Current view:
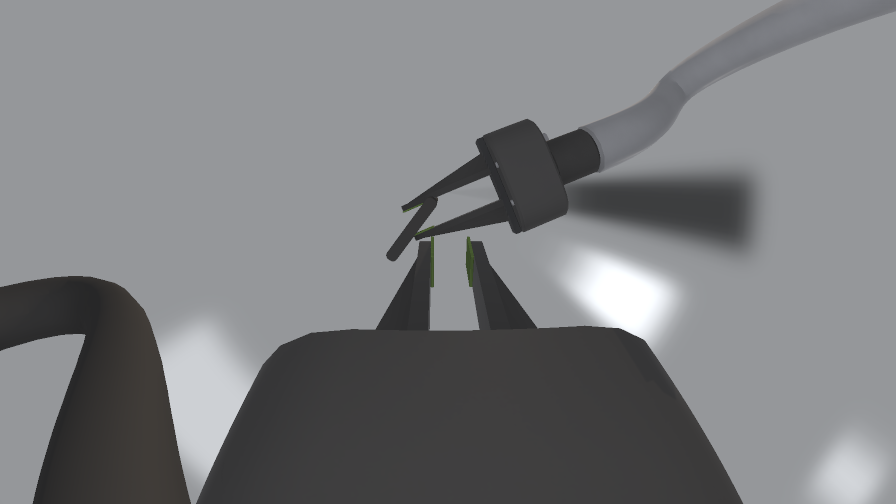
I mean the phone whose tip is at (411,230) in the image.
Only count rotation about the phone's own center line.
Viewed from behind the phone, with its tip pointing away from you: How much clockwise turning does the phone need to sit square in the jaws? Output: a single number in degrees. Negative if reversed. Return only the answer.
-30
